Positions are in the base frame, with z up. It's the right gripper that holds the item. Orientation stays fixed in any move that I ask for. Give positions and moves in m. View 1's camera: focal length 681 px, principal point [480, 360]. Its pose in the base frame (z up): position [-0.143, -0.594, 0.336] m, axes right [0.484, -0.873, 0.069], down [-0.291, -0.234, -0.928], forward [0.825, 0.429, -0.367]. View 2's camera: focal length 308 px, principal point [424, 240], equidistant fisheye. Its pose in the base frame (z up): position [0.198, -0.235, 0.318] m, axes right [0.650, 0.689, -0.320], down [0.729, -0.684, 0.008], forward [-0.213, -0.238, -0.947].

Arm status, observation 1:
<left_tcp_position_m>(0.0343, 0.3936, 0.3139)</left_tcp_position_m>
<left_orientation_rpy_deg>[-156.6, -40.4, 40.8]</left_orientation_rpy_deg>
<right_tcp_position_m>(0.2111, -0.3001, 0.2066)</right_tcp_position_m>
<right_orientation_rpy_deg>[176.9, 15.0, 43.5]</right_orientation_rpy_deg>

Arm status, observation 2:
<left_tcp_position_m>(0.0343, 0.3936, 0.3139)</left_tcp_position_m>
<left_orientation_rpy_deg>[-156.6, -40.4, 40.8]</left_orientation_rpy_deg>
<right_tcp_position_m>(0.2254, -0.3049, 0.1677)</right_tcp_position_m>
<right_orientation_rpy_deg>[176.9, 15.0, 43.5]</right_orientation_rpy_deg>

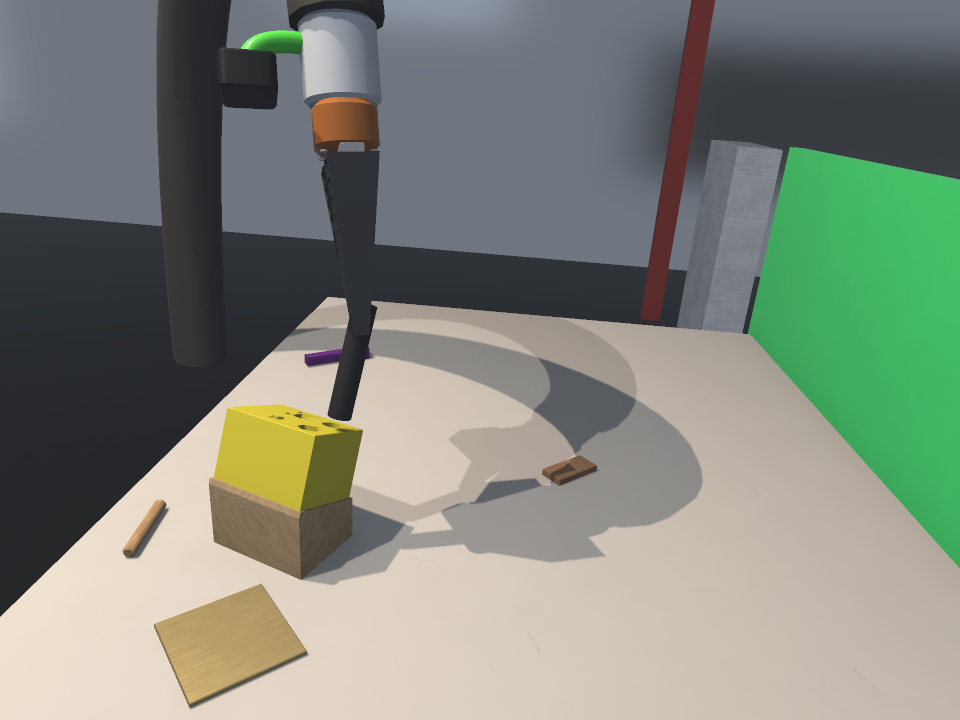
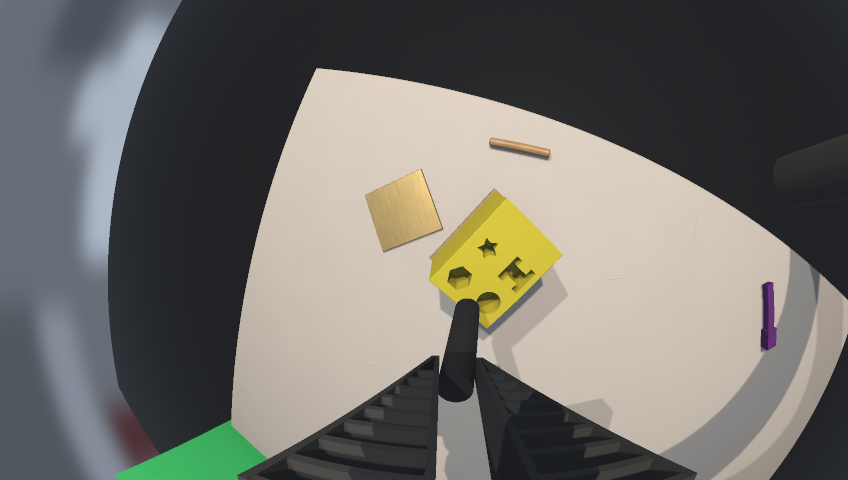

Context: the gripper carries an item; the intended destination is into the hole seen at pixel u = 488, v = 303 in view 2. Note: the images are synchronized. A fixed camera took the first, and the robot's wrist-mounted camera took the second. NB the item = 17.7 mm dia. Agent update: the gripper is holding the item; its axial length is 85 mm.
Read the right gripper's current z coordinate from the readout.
0.1677
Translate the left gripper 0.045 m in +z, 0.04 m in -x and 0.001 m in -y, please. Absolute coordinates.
(-0.0057, 0.3926, 0.3589)
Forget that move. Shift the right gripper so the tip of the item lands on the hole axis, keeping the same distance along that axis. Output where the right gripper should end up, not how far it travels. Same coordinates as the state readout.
(0.2364, -0.2933, 0.1636)
